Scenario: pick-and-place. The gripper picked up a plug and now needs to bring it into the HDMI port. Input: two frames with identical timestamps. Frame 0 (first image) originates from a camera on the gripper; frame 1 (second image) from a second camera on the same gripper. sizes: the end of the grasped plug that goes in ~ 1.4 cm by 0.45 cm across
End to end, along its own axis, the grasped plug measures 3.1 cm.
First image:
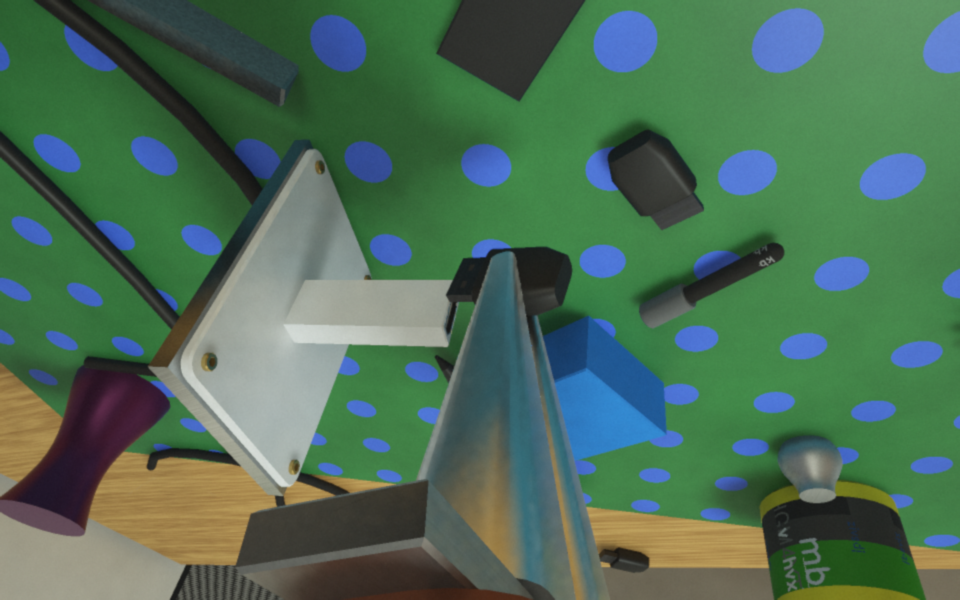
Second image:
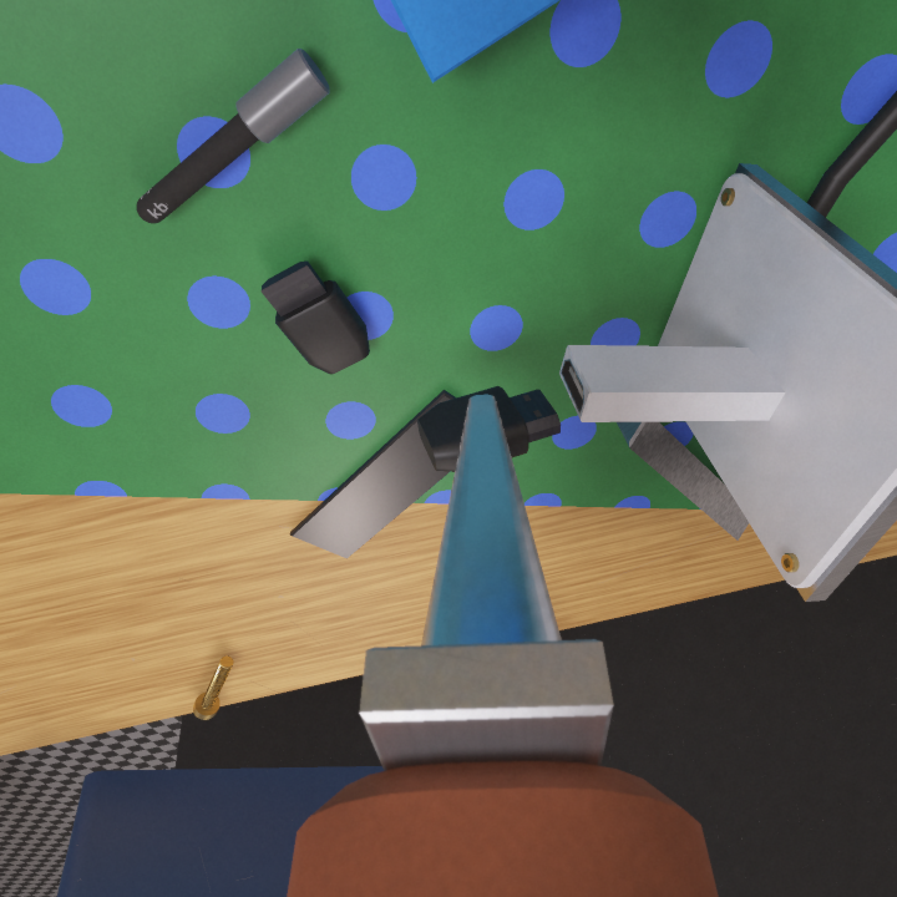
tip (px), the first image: (457,281)
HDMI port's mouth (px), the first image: (451,312)
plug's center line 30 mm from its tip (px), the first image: (560,280)
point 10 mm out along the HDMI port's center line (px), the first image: (486,313)
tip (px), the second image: (548,407)
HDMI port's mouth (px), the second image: (573,382)
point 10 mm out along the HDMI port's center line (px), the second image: (531,382)
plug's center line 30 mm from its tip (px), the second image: (430,443)
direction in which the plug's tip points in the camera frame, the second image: [0.94, -0.29, 0.17]
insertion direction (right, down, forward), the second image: [0.98, -0.02, 0.19]
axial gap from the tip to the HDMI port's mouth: 0.29 cm
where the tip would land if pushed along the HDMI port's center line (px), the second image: (559,407)
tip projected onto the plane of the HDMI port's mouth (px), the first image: (446,281)
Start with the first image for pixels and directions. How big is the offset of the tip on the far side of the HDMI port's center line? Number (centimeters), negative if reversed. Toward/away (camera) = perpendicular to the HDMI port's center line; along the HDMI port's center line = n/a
-0.53
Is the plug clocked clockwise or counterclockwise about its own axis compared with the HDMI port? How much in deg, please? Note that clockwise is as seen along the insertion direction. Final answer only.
counterclockwise, 1°
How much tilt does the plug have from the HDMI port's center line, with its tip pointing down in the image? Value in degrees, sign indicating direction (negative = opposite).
+1
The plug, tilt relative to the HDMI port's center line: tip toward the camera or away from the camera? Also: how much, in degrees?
away, 16°
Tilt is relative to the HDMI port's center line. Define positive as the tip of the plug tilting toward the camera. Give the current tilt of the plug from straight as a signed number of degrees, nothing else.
-16
